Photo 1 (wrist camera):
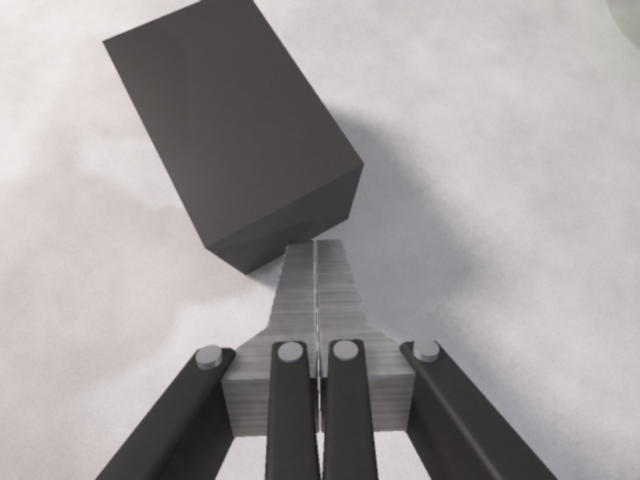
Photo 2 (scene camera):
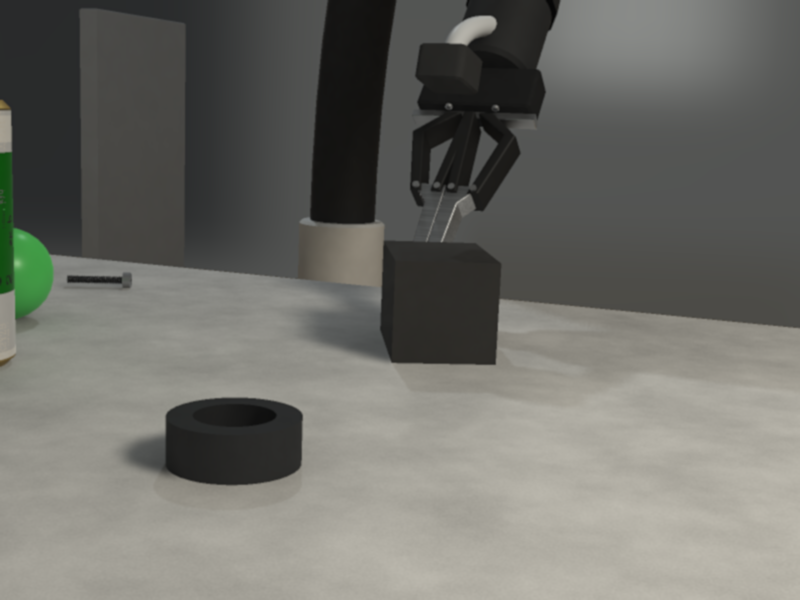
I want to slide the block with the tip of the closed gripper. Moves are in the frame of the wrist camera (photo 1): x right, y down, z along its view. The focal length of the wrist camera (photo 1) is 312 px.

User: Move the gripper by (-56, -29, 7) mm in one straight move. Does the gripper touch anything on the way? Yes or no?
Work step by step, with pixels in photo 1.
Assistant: Path of the gripper's tip: (315, 260) to (170, 182)
Height above the table: 41 mm to 41 mm
After 10 mm, a finger hits the block at (263, 228).
Answer: Yes
